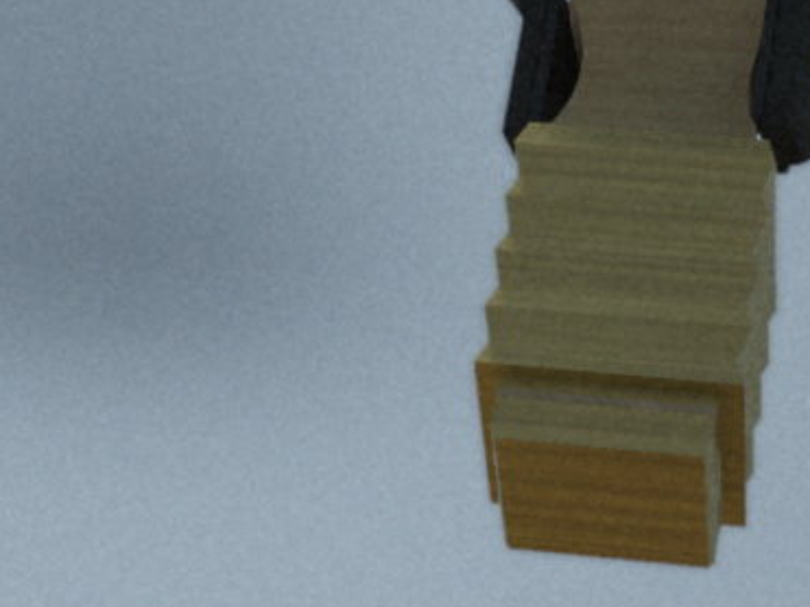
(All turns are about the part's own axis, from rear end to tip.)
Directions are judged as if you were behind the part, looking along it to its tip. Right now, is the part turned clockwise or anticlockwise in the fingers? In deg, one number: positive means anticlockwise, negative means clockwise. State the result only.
15.8
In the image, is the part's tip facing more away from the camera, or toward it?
Toward
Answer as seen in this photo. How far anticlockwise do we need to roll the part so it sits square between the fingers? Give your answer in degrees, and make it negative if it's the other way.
15.8
